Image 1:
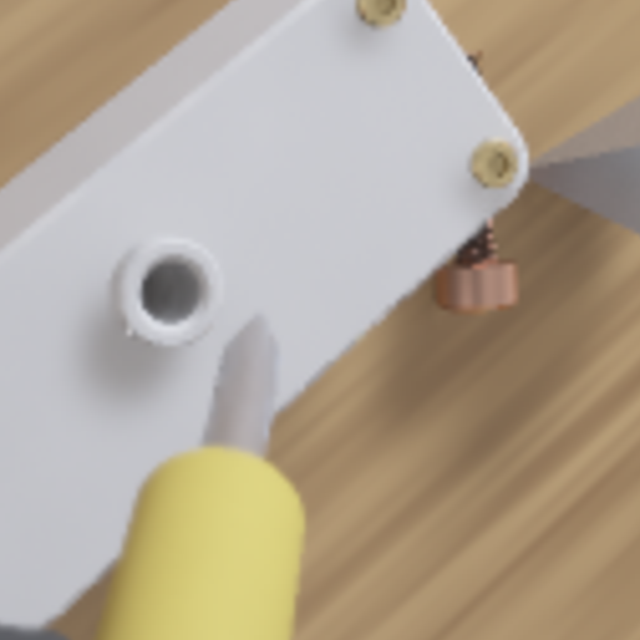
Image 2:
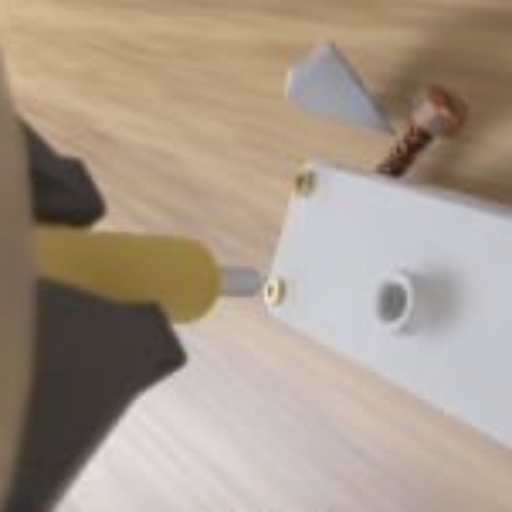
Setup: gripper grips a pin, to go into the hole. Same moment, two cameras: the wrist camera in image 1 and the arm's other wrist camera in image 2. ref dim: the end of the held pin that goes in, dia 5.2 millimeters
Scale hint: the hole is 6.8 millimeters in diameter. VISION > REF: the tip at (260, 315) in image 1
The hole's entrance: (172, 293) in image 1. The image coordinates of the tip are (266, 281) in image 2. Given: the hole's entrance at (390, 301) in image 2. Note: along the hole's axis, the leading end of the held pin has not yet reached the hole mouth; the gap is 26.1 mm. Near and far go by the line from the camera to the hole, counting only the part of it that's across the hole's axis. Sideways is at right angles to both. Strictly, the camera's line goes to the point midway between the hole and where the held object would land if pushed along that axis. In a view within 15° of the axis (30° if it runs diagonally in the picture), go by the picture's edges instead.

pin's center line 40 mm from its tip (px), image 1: (202, 600)
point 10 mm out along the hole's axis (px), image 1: (202, 304)
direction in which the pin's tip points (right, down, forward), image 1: [0.08, -0.39, 0.92]
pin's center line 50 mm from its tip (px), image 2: (112, 280)
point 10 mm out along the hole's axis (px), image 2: (345, 293)
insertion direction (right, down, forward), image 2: [0.91, 0.15, 0.39]
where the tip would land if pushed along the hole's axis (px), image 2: (387, 302)
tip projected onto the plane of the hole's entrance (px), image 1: (176, 286)
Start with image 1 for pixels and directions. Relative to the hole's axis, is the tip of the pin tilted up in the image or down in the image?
up
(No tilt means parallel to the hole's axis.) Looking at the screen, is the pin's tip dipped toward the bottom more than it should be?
No
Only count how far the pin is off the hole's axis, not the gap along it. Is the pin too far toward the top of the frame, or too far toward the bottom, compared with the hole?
Too far toward the top
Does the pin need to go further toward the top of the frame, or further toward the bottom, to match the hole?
Further toward the bottom
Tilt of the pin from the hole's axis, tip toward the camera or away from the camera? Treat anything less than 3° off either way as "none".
away
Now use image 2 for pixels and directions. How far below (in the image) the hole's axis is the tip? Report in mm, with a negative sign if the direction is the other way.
0.3
